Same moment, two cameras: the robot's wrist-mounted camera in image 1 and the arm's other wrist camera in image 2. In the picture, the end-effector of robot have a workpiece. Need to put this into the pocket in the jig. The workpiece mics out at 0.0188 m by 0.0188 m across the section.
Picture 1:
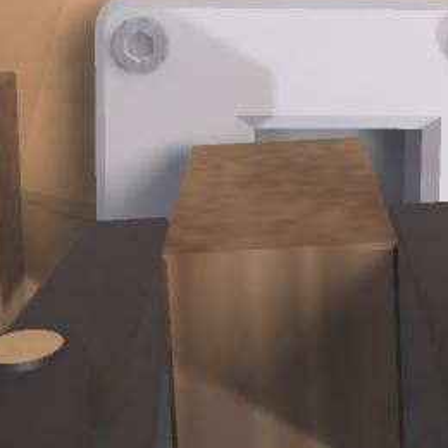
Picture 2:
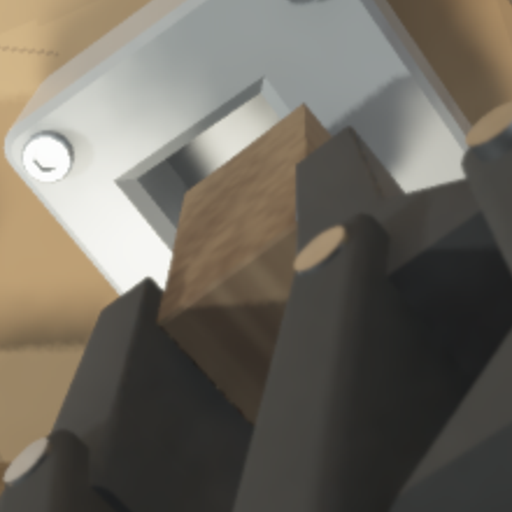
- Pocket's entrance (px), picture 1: (337, 216)
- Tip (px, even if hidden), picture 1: (281, 222)
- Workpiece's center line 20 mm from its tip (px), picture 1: (283, 287)
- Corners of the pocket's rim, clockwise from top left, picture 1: (252, 132), (424, 132), (419, 298), (250, 299)
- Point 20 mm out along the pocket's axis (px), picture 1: (348, 276)
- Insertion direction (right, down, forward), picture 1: [-0.06, -0.12, 0.99]
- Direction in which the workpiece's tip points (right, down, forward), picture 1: [-0.06, -0.12, 0.99]
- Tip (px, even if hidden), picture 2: (291, 203)
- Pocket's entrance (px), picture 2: (242, 201)
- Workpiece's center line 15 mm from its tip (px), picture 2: (291, 251)
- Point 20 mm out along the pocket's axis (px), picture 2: (236, 263)
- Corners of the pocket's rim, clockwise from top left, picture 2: (134, 184), (260, 97), (350, 218), (226, 298)
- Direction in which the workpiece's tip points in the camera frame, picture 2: [0.03, -0.40, 0.92]
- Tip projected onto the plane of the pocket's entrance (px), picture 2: (291, 183)
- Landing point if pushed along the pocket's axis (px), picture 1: (281, 203)
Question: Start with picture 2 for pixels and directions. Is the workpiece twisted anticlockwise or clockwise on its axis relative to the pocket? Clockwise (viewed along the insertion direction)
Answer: Anticlockwise
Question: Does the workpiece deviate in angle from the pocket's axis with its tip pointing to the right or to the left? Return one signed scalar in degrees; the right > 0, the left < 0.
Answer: 0
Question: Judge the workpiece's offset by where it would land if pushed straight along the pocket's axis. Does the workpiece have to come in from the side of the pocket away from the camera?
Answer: No
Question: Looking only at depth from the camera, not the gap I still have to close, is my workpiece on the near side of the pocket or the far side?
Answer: It's on the near side.
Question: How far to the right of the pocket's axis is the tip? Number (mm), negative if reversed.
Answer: 6
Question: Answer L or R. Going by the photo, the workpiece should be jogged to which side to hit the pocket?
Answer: L
